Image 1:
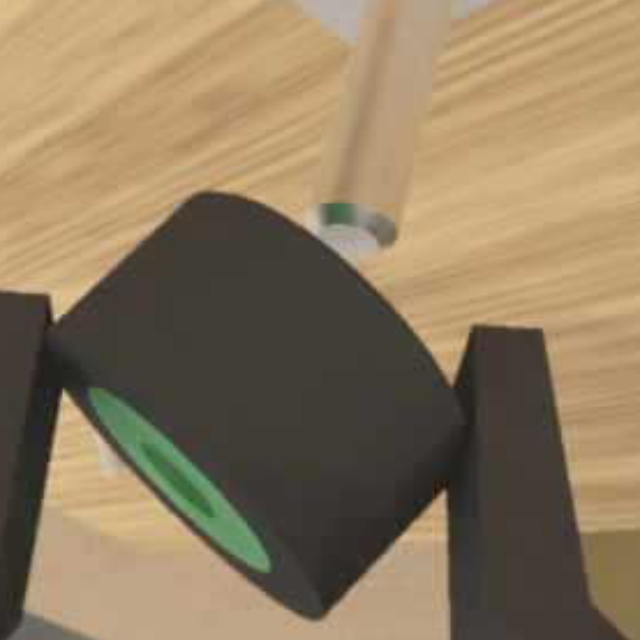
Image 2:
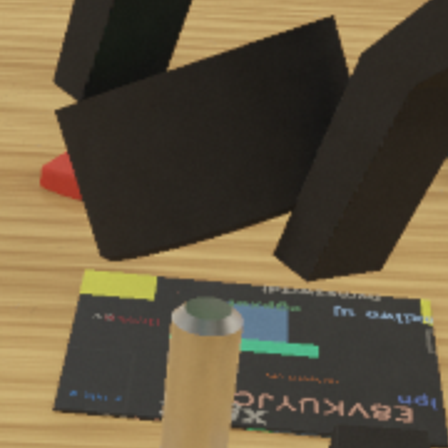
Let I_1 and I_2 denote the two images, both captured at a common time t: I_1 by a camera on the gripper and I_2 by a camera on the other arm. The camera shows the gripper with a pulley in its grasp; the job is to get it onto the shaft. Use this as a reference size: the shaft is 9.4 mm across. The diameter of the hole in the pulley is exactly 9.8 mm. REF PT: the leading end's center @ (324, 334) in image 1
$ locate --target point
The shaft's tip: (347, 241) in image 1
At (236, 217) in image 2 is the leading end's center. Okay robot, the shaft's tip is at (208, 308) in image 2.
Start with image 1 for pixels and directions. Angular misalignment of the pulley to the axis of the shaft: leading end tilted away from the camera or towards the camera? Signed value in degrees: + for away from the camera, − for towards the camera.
-4

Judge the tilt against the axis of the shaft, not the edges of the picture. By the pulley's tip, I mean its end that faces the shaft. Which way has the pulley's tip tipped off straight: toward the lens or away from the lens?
Toward the lens, by 4°.

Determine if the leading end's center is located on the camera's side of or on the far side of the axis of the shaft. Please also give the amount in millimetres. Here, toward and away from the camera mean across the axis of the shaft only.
Camera's side, 3.1 mm

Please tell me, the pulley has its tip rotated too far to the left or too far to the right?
Too far to the right.
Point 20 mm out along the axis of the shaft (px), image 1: (301, 422)
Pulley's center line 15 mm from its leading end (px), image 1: (212, 444)
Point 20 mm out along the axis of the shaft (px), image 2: (224, 163)
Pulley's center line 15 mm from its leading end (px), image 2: (202, 100)
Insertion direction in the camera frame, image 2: [-0.03, 0.80, 0.60]
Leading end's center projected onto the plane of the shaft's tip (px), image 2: (226, 302)
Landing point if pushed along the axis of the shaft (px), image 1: (351, 225)
